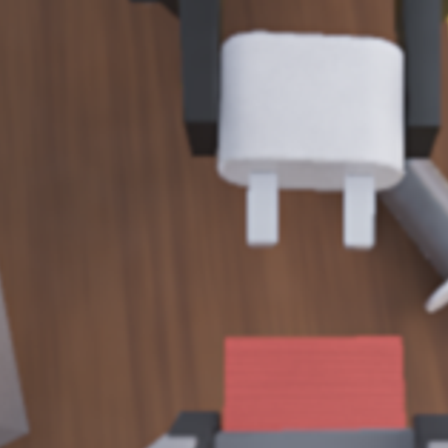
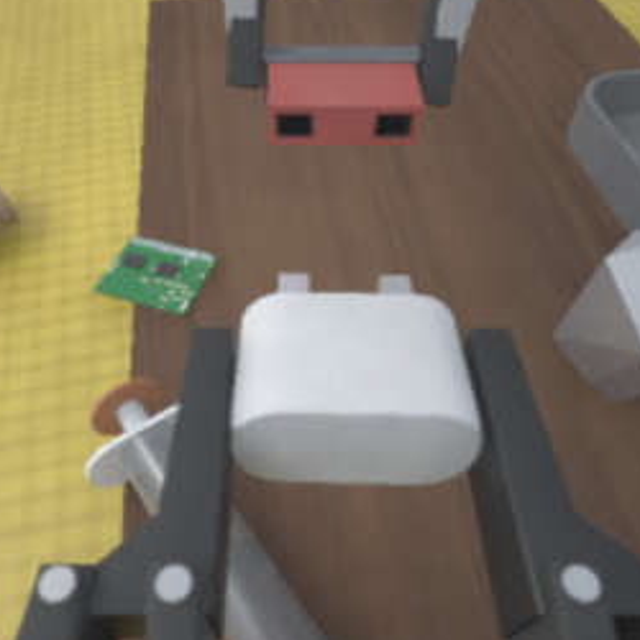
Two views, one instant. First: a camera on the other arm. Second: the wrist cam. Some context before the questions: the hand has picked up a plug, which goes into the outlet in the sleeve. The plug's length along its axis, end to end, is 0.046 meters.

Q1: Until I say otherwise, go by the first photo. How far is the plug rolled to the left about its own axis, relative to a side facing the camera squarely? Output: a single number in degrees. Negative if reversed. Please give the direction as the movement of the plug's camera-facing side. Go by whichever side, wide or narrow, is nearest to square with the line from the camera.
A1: -1.1
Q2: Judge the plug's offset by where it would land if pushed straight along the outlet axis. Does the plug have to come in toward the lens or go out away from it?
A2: in
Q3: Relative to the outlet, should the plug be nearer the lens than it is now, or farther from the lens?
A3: Nearer
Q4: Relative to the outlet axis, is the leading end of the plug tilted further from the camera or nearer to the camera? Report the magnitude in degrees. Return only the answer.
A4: 6.8° further
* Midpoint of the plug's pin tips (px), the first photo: (310, 246)
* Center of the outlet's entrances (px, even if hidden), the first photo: (313, 343)
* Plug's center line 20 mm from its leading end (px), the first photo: (311, 162)
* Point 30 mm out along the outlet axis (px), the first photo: (311, 203)
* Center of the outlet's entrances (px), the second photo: (344, 125)
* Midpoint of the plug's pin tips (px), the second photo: (342, 280)
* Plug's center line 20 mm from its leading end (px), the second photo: (347, 343)
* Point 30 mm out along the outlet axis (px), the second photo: (353, 213)
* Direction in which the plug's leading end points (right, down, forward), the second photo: [0.02, -0.74, 0.68]
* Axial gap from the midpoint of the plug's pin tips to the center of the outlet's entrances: 28.1 mm
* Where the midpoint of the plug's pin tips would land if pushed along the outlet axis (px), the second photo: (336, 199)
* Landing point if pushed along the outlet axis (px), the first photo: (312, 366)
